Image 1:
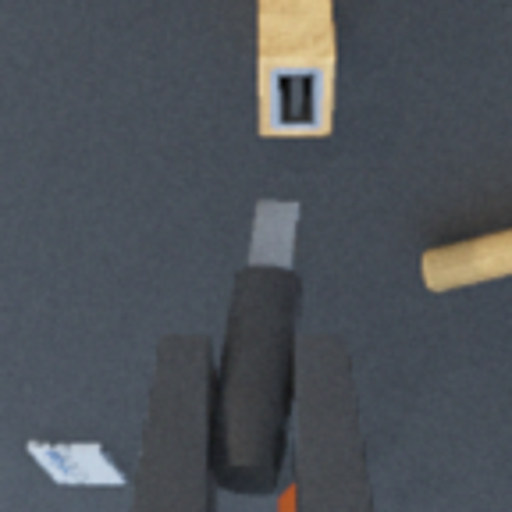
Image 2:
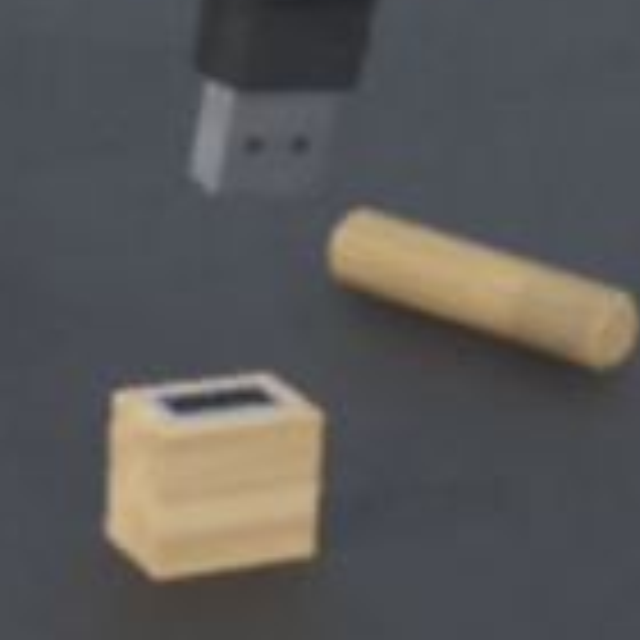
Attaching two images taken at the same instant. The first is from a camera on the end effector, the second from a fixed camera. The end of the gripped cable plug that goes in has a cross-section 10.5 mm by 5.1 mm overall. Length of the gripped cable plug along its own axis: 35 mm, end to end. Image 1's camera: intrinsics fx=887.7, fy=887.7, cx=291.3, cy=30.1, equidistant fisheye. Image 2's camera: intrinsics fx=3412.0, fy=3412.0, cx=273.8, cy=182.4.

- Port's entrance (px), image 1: [296, 99]
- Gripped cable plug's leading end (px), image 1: [278, 222]
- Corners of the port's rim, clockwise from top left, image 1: [278, 73], [315, 73], [313, 124], [278, 124]
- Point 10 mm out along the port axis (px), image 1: [298, 151]
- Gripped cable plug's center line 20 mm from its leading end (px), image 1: [260, 361]
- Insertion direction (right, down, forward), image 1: [-0.02, -0.66, 0.75]
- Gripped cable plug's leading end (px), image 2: [254, 185]
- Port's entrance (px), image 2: [218, 401]
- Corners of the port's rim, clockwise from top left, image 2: [152, 397], [257, 385], [283, 404], [177, 417]
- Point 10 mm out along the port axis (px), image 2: [224, 297]
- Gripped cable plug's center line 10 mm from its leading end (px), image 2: [274, 81]
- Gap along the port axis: 21.4 mm
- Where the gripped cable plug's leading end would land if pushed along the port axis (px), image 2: [240, 410]
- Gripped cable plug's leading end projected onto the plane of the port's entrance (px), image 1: [276, 104]

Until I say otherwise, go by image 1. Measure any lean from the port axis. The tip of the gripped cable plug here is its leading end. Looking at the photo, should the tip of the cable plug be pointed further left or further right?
It should be pointed further left.

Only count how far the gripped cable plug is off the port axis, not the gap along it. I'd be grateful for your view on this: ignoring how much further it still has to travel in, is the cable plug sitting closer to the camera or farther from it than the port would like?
farther

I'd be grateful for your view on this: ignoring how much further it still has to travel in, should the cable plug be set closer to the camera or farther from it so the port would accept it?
closer

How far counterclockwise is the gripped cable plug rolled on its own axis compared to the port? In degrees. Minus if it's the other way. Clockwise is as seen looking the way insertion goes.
0

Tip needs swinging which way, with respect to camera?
Away from the camera.

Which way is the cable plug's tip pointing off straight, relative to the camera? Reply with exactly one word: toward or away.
toward
